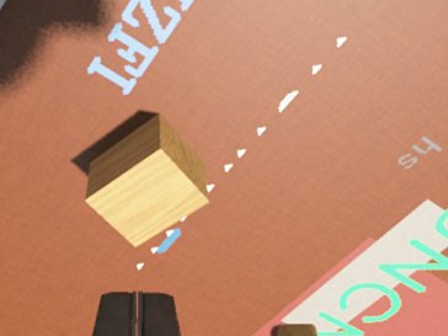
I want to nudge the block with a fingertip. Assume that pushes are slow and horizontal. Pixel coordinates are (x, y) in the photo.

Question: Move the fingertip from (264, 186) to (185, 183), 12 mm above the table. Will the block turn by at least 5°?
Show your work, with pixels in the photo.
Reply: In the photo, it goes mostly left.
The center of mass is at (147, 181).
The push's line passes through the center of mass.
Pushing left, through the center of mass, slides it with almost no turn.
Answer: No.
